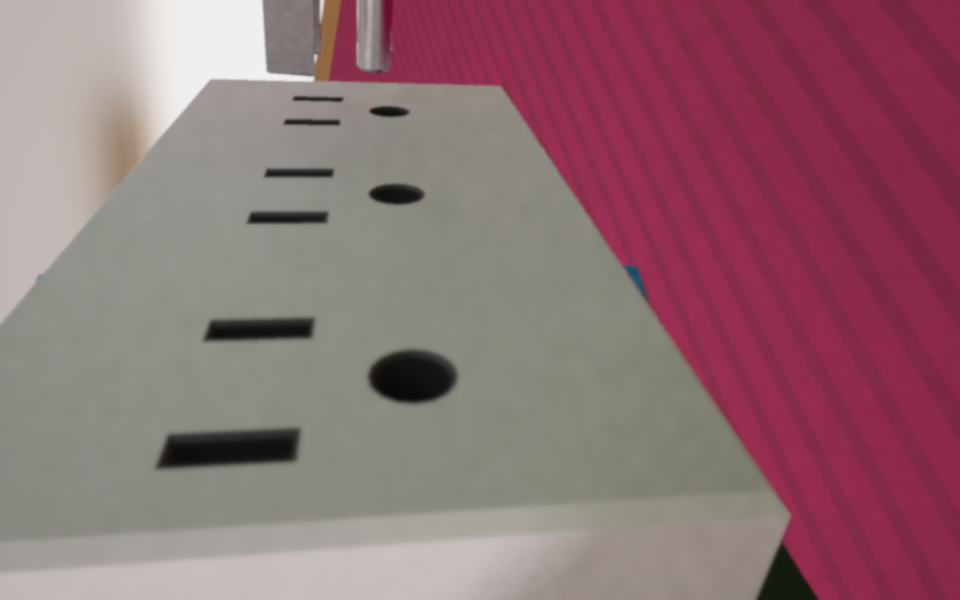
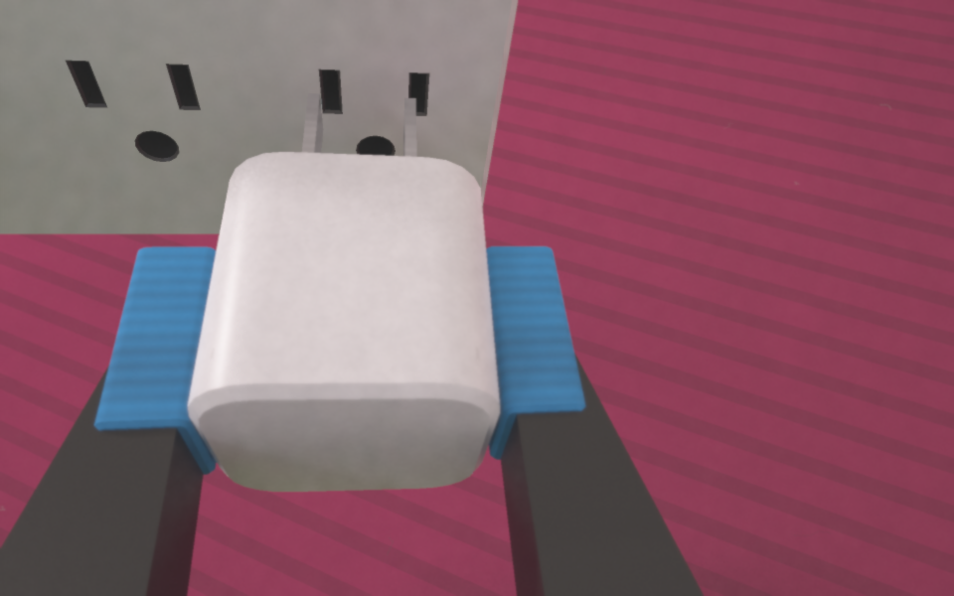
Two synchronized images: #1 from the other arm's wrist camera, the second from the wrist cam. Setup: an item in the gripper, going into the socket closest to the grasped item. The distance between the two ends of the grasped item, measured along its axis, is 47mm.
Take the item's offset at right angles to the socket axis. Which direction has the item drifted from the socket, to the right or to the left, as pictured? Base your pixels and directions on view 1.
It has drifted to the left.
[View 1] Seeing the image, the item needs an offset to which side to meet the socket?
The right
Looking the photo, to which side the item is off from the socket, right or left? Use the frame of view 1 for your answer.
Left
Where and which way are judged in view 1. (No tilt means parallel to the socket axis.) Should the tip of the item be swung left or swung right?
It should be swung right.
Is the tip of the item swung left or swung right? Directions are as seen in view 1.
It's swung left.
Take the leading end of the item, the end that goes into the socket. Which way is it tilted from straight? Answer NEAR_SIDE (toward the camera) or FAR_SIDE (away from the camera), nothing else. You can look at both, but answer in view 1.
FAR_SIDE
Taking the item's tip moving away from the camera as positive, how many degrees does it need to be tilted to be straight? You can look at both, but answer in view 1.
-2°
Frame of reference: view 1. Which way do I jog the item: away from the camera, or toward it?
away
